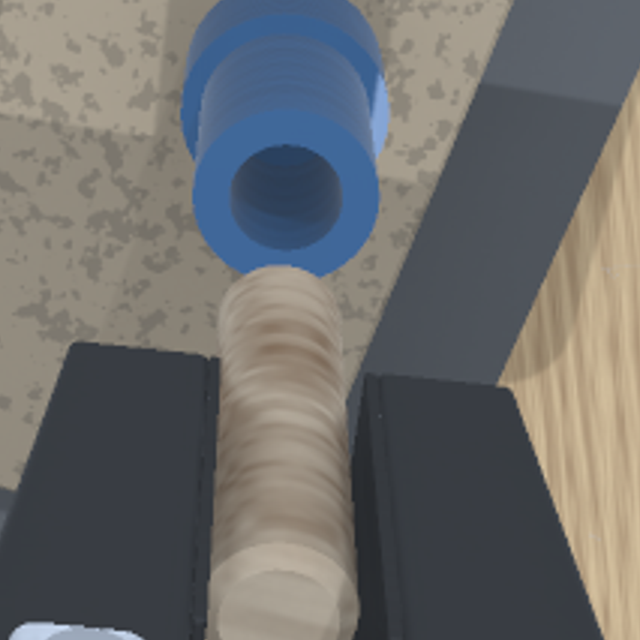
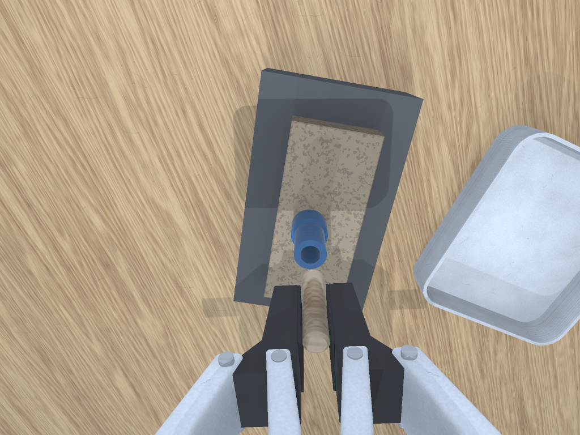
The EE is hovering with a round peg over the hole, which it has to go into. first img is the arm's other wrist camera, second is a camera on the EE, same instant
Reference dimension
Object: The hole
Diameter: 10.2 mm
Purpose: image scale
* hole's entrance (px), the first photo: [286, 198]
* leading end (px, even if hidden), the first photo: [279, 315]
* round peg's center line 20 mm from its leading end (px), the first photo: [279, 434]
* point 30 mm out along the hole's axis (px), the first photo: [288, 343]
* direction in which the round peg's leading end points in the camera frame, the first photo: [0.00, -0.40, 0.92]
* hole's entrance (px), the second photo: [310, 254]
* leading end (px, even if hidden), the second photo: [312, 277]
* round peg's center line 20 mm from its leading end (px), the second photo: [314, 304]
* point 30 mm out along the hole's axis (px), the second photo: [311, 287]
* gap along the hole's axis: 23.1 mm
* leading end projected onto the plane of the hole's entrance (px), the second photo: [311, 253]
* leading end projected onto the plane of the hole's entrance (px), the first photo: [278, 207]

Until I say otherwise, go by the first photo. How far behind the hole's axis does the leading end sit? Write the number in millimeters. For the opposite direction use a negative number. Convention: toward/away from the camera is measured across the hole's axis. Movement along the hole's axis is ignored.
0.9

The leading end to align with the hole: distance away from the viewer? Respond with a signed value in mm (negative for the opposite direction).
-0.9

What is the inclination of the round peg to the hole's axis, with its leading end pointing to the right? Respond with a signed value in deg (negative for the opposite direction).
0
